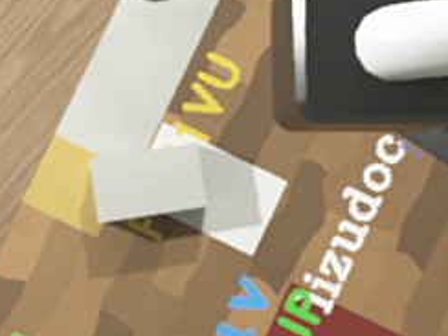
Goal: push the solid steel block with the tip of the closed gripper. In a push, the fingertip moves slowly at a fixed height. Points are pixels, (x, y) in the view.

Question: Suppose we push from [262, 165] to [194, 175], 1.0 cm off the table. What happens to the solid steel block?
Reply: It slides along with almost no turn.

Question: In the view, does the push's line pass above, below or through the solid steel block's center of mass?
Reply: Through it

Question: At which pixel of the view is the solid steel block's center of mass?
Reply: [148, 182]

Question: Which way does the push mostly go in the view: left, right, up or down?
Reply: left
